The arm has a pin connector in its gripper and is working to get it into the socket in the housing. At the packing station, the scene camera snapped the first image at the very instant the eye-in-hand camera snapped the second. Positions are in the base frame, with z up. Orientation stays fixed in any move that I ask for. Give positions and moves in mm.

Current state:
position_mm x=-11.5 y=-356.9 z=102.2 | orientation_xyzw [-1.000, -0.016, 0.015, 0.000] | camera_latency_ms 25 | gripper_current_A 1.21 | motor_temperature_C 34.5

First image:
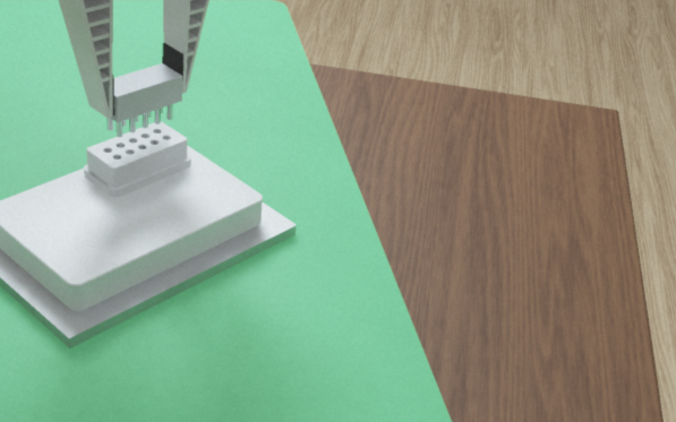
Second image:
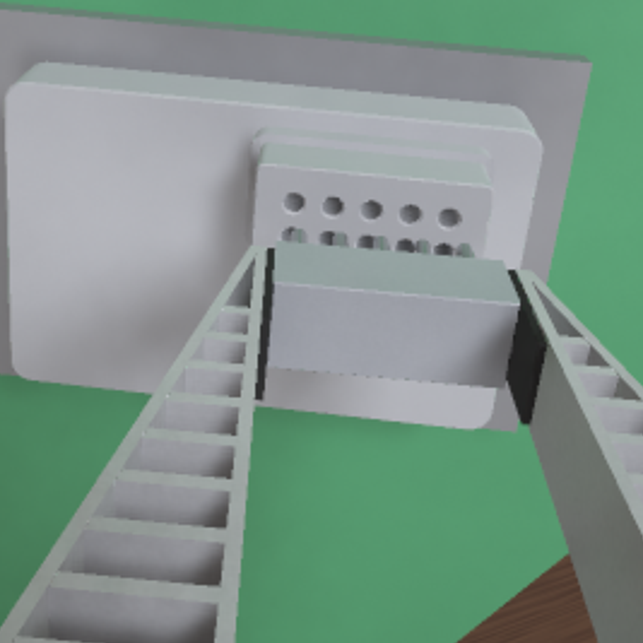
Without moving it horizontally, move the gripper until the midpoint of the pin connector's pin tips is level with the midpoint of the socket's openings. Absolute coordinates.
x=-11.5 y=-356.9 z=90.6

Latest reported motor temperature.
34.5 C
